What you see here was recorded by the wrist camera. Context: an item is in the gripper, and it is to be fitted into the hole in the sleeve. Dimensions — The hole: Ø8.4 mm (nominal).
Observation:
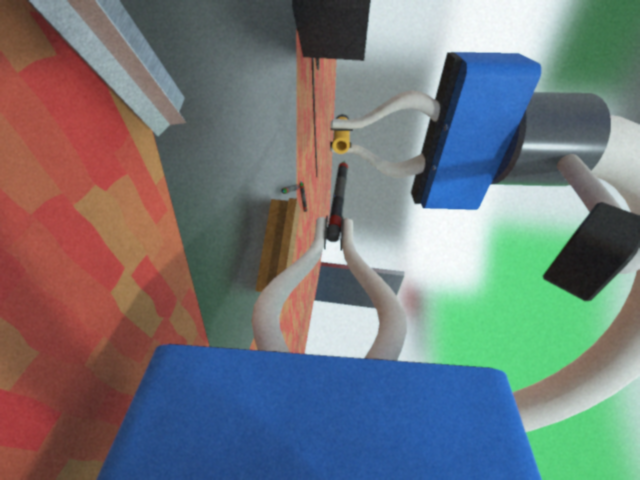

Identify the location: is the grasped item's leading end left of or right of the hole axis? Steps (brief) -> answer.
Leading end at (344, 161), hole at (340, 146)
Gap along the axis ≈ 17.7 mm
Pushed straight in, it lands at (344, 150)
Its miss has a component of 3.7 px right
Scale that way ≈ 1.23 px/mm
Offset = 3.7 / 1.23 = 3.0 mm
=> Right
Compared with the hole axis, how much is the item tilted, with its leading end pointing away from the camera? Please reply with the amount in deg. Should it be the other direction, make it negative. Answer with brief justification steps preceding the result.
If it were straight, the item would be seen about 28° from end-on
It's seen about 28° from end-on
Its rear end leans 28 - 28 = 0°
=> 0
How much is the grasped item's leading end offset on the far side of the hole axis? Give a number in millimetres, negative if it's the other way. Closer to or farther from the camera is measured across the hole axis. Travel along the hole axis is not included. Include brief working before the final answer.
Leading end at (344, 161), hole at (340, 146)
Gap along the axis ≈ 17.7 mm
Pushed straight in, it lands at (344, 150)
Its miss has a component of 4.4 px away from the camera
Scale that way ≈ 1.15 px/mm
Offset = 4.4 / 1.15 = 3.8 mm
=> 3.8
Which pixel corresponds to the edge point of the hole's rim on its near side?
(341, 141)
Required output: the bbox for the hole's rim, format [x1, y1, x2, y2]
[335, 141, 346, 151]
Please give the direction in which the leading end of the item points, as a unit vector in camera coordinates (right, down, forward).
[0.13, -0.67, 0.73]
